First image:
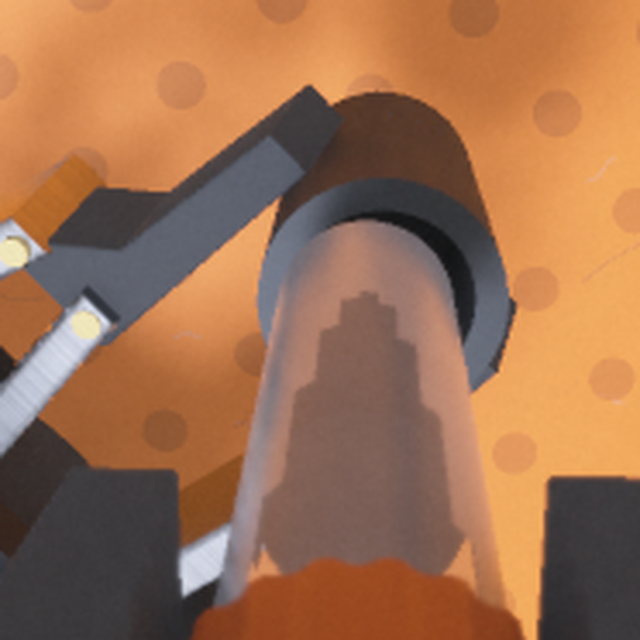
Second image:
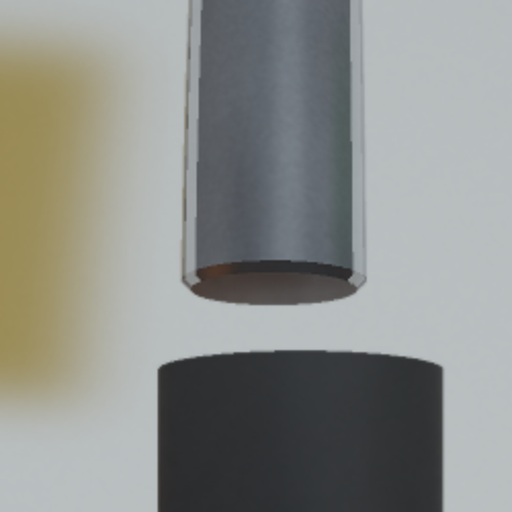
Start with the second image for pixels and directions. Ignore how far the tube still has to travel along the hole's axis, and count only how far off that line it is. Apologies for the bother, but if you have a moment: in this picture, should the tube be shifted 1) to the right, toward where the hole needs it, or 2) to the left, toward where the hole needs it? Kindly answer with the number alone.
1

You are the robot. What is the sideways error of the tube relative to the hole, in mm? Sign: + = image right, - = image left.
-3.0 mm
